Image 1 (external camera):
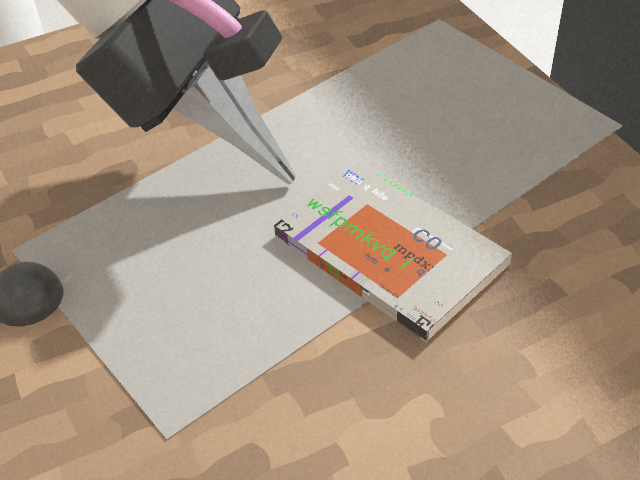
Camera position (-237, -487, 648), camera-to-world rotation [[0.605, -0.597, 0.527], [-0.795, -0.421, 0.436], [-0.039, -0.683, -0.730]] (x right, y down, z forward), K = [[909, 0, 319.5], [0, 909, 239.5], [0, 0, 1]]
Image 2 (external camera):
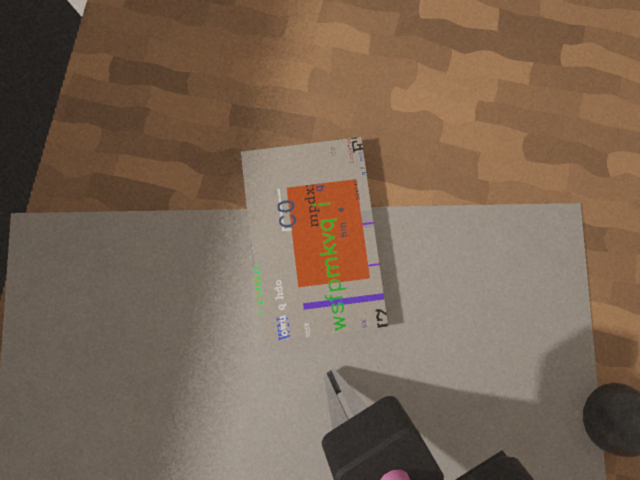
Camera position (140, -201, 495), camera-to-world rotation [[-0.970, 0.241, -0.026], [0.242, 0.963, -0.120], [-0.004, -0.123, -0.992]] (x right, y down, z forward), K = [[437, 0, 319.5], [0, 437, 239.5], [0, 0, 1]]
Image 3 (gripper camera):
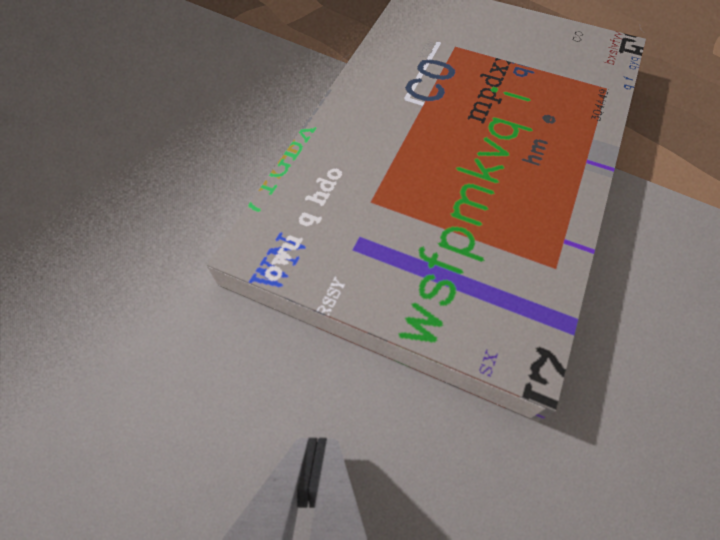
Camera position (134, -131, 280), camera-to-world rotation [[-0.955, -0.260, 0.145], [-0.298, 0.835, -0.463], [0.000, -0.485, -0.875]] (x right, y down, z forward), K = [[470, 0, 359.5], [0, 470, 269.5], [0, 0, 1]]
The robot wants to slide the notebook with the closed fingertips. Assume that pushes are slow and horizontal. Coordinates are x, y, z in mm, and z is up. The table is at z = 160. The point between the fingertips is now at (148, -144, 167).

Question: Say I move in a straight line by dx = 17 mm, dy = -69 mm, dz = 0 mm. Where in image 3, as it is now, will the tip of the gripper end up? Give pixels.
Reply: (343, 196)

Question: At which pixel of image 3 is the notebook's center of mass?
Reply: (456, 148)

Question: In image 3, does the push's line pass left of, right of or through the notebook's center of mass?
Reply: Left of it

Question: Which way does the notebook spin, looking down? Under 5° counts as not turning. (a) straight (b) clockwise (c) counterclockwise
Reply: b
